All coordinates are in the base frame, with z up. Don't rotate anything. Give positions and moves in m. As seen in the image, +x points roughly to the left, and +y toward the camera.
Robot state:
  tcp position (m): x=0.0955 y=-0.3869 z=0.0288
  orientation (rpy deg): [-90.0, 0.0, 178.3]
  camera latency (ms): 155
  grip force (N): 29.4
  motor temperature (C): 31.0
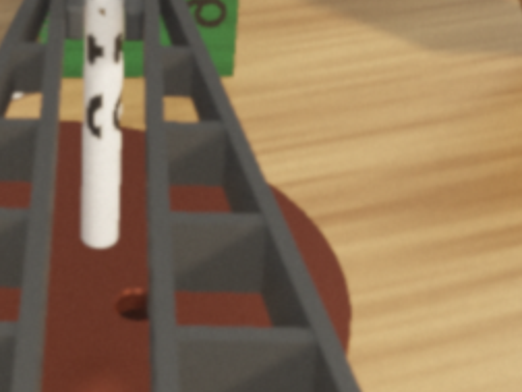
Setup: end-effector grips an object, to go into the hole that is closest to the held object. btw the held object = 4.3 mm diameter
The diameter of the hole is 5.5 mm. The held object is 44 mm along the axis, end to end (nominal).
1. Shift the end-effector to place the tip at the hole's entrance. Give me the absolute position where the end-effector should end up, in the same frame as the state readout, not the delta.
x=0.0905 y=-0.3872 z=0.0186

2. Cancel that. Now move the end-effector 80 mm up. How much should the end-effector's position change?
x=0.0000 y=0.0000 z=0.0800
